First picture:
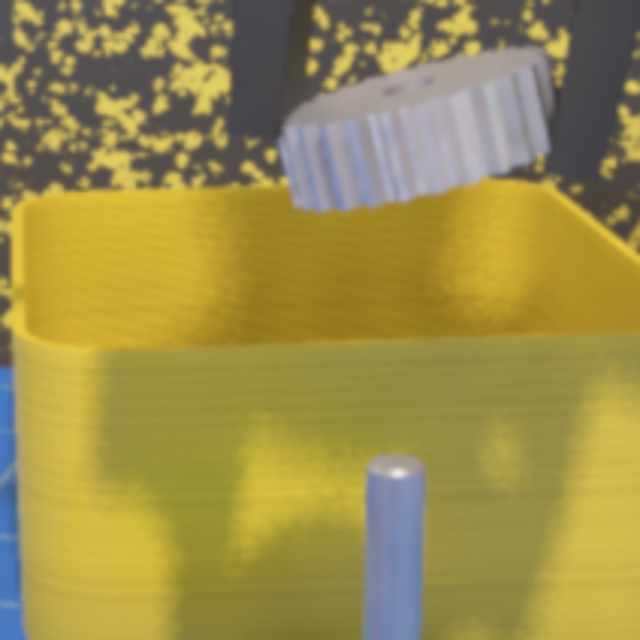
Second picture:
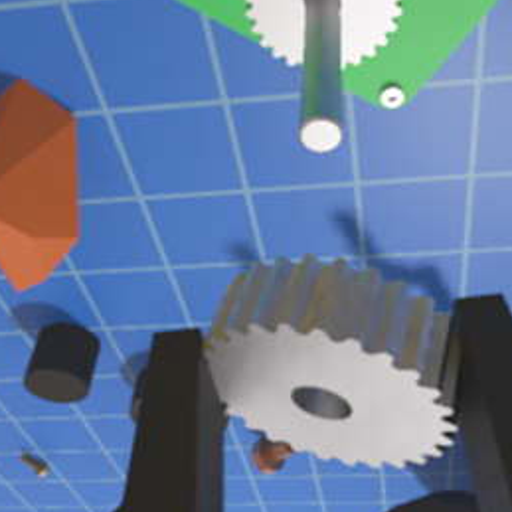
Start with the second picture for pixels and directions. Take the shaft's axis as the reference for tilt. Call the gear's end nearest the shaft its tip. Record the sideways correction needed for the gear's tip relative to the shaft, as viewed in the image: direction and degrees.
Left, 14°

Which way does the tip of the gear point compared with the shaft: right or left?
Right

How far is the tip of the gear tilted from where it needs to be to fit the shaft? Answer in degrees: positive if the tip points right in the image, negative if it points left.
+14°

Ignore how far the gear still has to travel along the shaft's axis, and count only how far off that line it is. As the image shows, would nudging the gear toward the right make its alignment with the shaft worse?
Yes

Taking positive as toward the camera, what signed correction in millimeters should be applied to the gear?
+3 mm

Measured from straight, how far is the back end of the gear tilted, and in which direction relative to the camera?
2°, away from the camera

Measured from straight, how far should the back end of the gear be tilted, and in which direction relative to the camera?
2°, toward the camera
